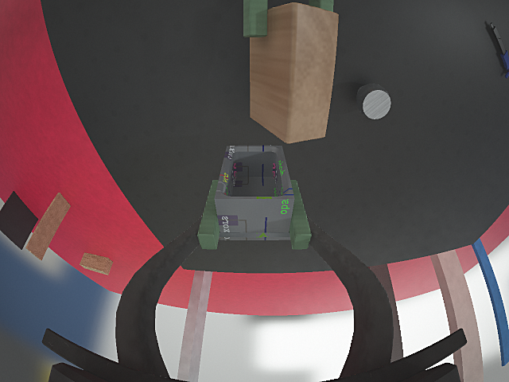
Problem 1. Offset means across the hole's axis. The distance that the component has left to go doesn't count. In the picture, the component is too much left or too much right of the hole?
Too much right
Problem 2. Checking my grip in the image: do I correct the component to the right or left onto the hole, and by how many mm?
Left, 12.6 mm
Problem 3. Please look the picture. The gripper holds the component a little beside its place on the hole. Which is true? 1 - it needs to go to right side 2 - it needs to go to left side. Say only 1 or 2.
2
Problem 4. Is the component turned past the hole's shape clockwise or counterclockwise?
counterclockwise
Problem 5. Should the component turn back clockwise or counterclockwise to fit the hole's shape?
clockwise
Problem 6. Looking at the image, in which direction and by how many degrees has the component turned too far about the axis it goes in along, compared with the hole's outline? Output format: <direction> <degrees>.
counterclockwise 25
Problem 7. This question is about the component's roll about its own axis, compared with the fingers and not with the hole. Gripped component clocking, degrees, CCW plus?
+8°
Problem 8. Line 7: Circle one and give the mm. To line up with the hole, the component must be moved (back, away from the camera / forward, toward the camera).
Forward, toward the camera, 8.2 mm
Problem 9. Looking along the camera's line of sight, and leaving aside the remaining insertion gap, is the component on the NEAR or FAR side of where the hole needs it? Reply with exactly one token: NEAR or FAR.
FAR
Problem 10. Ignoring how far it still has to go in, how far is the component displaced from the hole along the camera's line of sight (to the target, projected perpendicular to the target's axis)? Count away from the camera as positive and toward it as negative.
+8.2 mm
